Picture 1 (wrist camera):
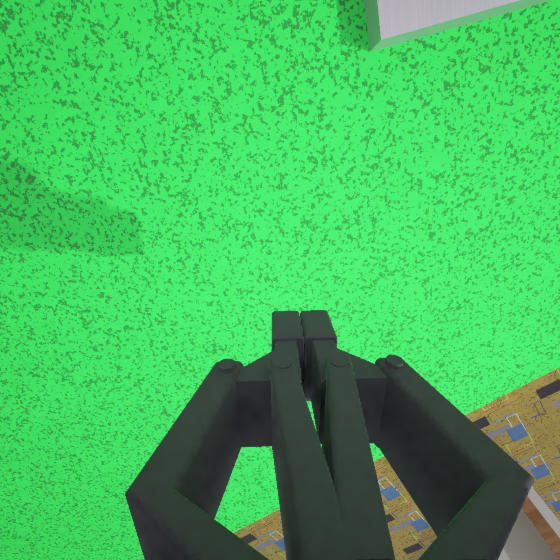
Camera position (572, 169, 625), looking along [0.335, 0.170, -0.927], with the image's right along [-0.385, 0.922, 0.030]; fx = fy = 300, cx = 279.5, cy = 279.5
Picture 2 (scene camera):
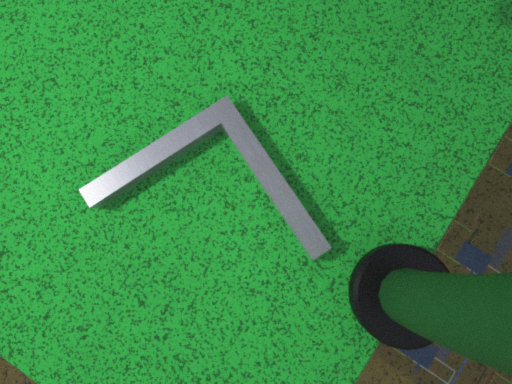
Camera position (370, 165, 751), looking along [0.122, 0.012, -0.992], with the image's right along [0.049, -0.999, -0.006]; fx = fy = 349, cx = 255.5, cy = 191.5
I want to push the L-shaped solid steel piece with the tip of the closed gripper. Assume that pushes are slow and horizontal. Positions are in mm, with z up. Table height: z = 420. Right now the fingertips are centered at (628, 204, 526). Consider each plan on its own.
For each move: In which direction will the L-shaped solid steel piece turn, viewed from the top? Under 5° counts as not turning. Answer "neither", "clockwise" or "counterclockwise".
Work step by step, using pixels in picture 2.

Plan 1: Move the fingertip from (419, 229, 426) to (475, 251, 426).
Center of mass: (216, 168)
Path: (192, 178) to (174, 120)
Looking along the push, its line passes 24 mm left of the center of mass.
Pushing on the left turns it clockwise.
Answer: clockwise

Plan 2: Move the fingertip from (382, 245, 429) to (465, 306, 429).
Center of mass: (216, 168)
Path: (172, 217) to (115, 127)
Looking along the push, its line passes 58 mm left of the center of mass.
Pushing on the left turns it clockwise.
Answer: clockwise

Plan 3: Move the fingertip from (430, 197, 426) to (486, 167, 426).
Center of mass: (216, 168)
Path: (227, 168) to (262, 113)
Looking along the push, its line passes 9 mm right of the center of mass.
Pushing on the right turns it counterclockwise.
Answer: counterclockwise

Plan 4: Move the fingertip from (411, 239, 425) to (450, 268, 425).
Center of mass: (216, 168)
Path: (182, 186) to (155, 145)
Looking along the push, its line passes 37 mm left of the center of mass.
Pushing on the left turns it clockwise.
Answer: clockwise

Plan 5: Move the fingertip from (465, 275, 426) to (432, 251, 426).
Center of mass: (216, 168)
Path: (148, 129) to (171, 163)
Looking along the push, its line passes 33 mm right of the center of mass.
Pushing on the right turns it counterclockwise.
Answer: counterclockwise

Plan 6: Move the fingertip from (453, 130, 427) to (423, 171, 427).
Center of mass: (216, 168)
Path: (299, 147) to (254, 177)
Looking along the push, its line passes 27 mm left of the center of mass.
Pushing on the left turns it clockwise.
Answer: clockwise

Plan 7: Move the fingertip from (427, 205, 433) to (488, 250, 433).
Center of mass: (216, 168)
Path: (218, 170) to (175, 104)
Looking along the push, its line passes 1 mm right of the center of mass.
That leaves almost no lever to turn it.
Answer: neither

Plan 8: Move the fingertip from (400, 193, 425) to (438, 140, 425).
Center of mass: (216, 168)
Path: (230, 201) to (287, 163)
Looking along the push, its line passes 33 mm right of the center of mass.
Pushing on the right turns it counterclockwise.
Answer: counterclockwise
